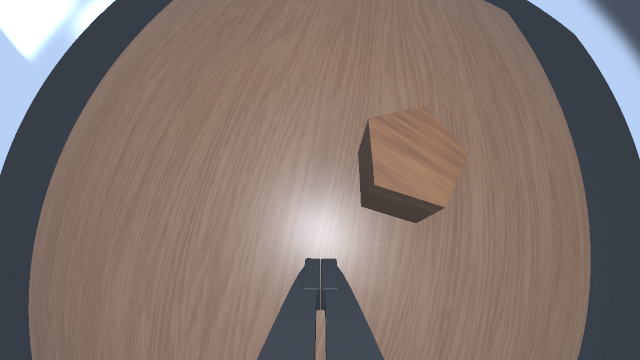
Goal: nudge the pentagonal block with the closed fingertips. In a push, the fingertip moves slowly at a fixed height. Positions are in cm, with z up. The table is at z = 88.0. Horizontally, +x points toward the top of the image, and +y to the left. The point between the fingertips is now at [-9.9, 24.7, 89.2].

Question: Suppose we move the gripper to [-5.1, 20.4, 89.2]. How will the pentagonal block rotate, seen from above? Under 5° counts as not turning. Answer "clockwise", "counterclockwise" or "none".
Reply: none

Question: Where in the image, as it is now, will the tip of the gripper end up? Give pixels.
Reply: [388, 189]
